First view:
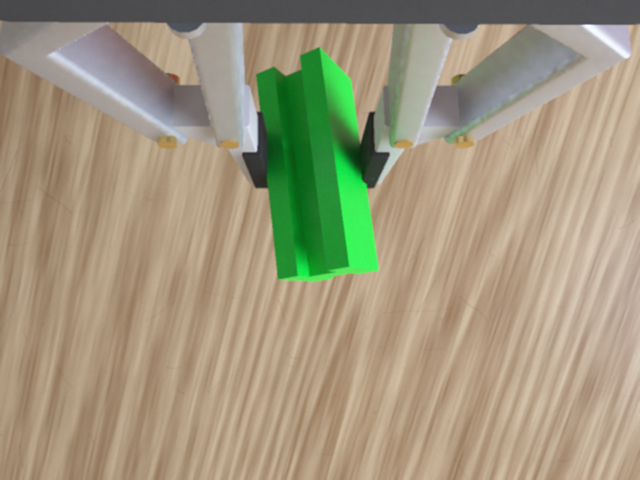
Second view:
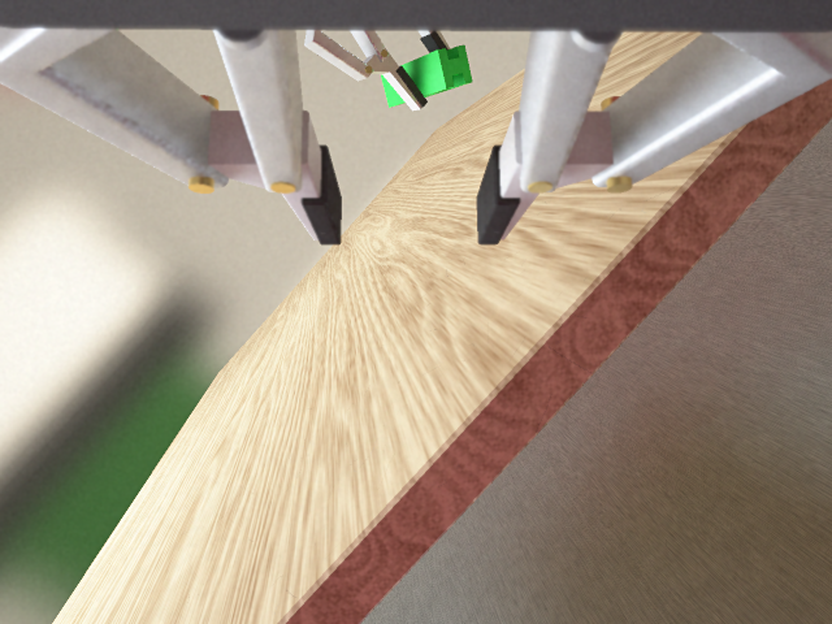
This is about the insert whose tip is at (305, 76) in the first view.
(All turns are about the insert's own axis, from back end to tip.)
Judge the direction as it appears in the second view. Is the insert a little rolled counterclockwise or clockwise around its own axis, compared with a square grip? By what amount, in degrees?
28.9° clockwise
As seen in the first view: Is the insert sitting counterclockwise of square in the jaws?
Yes
